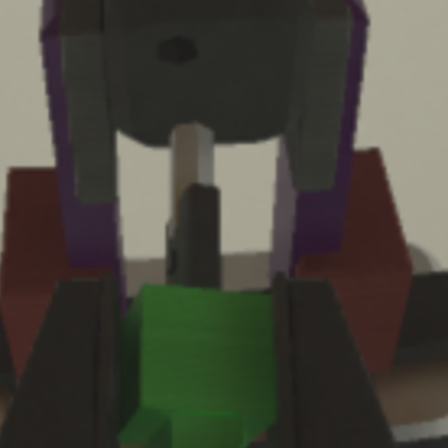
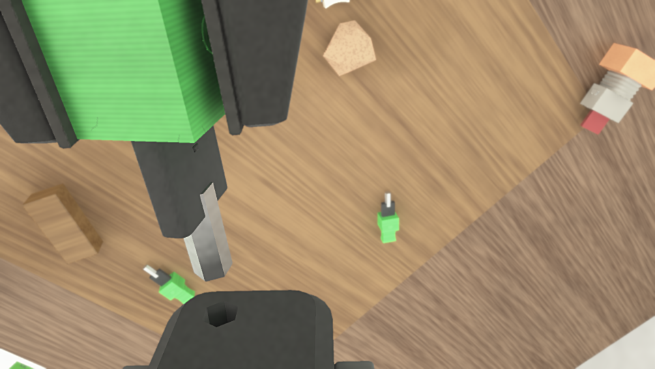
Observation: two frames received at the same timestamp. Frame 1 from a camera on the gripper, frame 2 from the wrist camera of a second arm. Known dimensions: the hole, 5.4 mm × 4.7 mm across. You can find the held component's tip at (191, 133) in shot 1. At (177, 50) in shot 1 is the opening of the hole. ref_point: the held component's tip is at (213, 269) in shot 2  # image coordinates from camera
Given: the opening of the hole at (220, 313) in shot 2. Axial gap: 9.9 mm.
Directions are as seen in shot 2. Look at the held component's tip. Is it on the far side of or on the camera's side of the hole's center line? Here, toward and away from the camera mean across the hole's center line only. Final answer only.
Camera's side

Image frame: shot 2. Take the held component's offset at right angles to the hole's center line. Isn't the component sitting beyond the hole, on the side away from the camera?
No

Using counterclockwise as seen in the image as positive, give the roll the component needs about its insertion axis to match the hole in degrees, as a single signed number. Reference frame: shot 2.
14

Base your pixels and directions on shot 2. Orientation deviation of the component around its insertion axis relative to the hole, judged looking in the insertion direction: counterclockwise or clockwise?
clockwise

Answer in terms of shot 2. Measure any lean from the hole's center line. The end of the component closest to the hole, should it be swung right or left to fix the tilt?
It should be swung left.

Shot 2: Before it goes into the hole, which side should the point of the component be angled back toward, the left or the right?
It should be angled back toward the left.

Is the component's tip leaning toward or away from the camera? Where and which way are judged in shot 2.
It's leaning away from the camera.

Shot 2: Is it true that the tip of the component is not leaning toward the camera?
Yes
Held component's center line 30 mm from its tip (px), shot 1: (192, 392)
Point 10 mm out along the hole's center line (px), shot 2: (211, 256)
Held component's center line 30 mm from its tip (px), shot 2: (148, 30)
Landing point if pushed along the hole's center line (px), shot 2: (223, 326)
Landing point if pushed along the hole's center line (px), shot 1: (185, 64)
